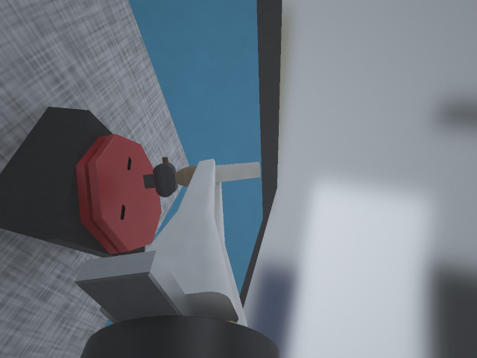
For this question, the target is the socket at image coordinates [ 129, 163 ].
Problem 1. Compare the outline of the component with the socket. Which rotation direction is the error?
Counterclockwise
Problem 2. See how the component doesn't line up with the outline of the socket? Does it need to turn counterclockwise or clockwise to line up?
clockwise
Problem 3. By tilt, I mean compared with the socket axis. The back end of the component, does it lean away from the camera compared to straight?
Yes
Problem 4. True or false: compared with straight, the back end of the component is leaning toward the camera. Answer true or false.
false
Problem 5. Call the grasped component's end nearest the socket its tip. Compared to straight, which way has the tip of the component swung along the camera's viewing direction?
Toward the camera
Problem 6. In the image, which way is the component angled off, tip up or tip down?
Tip up
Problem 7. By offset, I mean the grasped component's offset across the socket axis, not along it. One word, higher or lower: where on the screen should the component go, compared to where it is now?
higher
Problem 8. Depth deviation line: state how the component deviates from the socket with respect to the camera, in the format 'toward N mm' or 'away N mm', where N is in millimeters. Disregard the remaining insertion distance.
toward 8.1 mm
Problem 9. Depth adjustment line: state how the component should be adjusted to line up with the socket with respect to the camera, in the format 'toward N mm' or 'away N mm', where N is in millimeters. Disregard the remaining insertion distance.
away 8.1 mm
